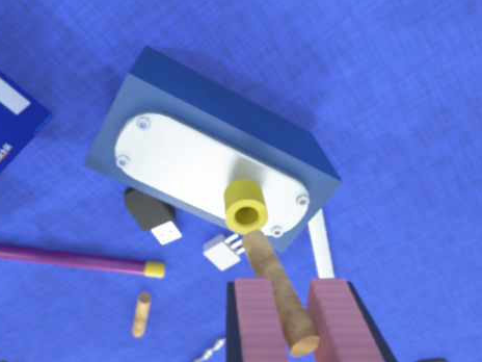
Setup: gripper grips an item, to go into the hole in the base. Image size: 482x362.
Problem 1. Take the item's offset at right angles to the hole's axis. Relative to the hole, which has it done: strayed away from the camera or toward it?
toward
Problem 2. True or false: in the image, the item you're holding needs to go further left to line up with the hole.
True
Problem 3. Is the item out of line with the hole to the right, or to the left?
right
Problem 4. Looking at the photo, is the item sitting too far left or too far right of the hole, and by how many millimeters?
Too far right, 0.7 mm
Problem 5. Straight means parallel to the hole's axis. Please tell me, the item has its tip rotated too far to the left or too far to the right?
Too far to the left.
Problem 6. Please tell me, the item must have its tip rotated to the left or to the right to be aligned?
To the right.
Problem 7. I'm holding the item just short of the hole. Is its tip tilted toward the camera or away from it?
Toward the camera.
